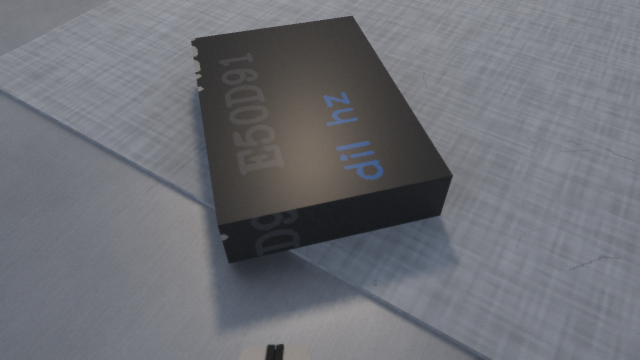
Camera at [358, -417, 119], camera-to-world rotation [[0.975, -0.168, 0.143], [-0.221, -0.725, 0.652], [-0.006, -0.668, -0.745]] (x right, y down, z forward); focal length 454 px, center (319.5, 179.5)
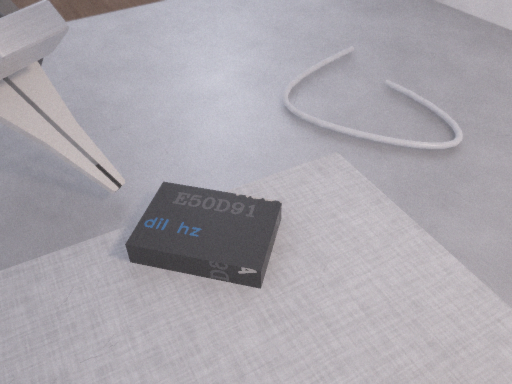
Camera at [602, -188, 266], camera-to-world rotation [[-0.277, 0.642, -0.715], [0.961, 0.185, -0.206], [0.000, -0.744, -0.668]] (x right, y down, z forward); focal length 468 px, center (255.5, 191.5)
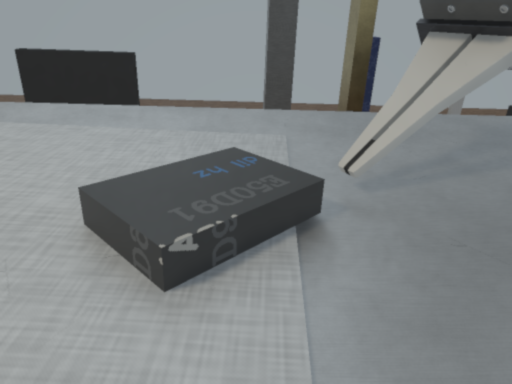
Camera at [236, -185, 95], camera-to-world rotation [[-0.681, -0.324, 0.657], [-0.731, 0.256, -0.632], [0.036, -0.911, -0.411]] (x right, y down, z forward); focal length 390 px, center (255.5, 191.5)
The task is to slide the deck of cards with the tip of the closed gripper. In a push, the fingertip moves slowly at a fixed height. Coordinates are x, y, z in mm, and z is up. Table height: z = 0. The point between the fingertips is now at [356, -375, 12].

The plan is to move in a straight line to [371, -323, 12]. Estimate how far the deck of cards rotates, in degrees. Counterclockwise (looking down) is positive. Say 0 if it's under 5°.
0

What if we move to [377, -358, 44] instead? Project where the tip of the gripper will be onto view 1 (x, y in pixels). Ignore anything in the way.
[349, 198]

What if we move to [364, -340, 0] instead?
[287, 252]
